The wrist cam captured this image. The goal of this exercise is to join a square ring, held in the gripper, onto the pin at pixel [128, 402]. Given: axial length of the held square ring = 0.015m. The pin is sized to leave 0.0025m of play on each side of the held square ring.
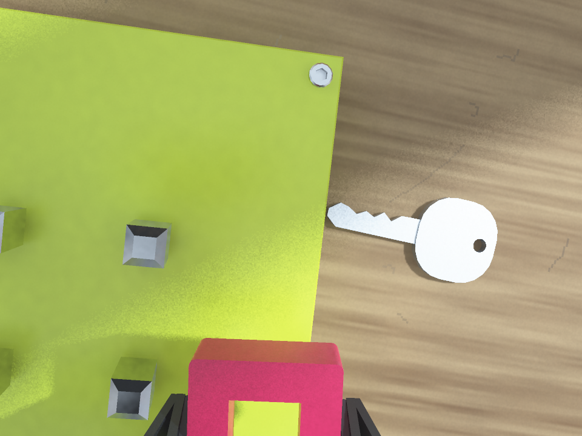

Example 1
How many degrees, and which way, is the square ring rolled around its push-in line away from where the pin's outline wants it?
4° counterclockwise.

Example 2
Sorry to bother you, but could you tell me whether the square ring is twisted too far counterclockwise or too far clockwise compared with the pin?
Counterclockwise

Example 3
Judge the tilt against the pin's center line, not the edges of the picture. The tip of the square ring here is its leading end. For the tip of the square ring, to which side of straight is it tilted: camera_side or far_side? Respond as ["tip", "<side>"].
["tip", "camera_side"]

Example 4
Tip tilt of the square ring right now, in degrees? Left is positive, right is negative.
-8°

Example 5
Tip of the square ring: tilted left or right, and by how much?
Right by 8°

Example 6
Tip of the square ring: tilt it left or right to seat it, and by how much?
Left by 8°

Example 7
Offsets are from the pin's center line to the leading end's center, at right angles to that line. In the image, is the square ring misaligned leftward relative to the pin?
No

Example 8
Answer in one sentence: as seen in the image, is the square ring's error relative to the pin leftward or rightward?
Its error is rightward.

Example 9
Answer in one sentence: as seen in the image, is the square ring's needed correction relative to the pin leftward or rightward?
Its needed correction is leftward.
